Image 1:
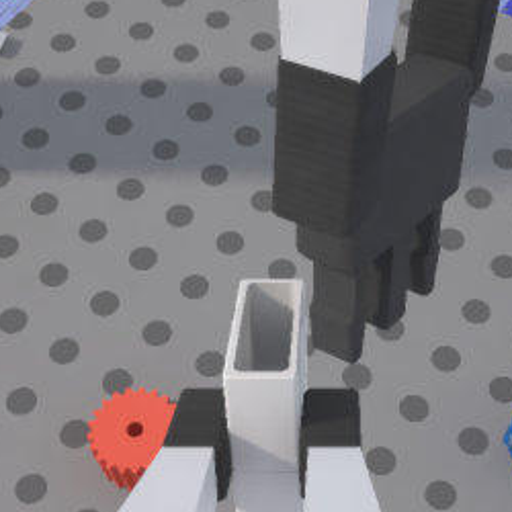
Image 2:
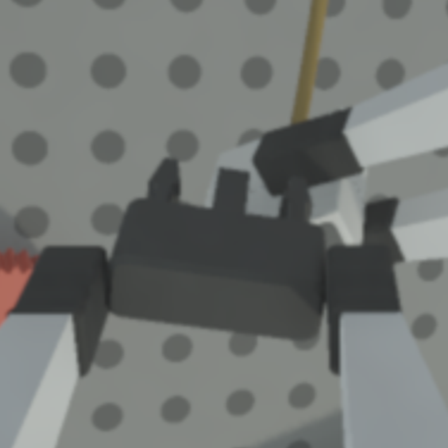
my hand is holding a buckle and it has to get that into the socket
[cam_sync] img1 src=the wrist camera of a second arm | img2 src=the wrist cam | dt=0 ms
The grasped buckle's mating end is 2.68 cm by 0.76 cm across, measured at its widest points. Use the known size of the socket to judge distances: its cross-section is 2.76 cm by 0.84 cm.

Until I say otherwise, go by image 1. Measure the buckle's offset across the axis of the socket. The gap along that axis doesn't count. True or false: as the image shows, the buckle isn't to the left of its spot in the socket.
True
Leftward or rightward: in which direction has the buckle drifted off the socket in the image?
Rightward
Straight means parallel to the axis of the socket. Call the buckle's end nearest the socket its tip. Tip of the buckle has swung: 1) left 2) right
1
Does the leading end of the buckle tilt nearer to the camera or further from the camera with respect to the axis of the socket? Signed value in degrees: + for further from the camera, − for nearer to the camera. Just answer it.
+6
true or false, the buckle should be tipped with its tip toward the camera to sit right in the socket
true
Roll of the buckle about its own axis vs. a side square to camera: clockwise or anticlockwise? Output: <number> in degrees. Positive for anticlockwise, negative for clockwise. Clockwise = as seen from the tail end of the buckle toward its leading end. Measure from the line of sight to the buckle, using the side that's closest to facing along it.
-30
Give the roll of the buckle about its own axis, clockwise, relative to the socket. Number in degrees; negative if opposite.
+34
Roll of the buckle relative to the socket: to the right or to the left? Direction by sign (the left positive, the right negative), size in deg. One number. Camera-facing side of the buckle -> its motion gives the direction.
+34
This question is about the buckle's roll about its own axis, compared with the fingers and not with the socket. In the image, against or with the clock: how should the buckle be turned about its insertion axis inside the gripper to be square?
against the clock
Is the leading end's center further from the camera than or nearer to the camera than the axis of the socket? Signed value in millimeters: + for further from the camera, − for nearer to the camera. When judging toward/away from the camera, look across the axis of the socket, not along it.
-2
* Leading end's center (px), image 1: [375, 316]
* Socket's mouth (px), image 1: [266, 323]
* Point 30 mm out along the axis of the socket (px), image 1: [255, 137]
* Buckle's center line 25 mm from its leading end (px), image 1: [385, 169]
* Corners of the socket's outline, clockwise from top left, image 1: [247, 282], [296, 282], [288, 371], [232, 371]
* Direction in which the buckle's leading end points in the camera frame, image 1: [-0.03, 0.73, 0.68]
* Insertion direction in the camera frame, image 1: [0.00, 0.80, 0.61]
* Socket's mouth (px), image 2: [272, 261]
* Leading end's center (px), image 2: [232, 187]
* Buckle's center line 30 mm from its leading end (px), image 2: [218, 281]
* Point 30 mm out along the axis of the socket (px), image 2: [250, 370]
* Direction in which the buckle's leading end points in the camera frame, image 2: [-0.02, -0.52, 0.86]
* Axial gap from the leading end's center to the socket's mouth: 2 mm
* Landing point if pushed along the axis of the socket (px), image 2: [233, 182]
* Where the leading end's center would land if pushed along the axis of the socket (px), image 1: [374, 326]
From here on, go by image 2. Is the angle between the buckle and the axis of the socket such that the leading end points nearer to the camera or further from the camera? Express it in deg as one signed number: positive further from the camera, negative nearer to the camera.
+5
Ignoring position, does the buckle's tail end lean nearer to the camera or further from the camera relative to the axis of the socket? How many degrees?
Nearer, 5°
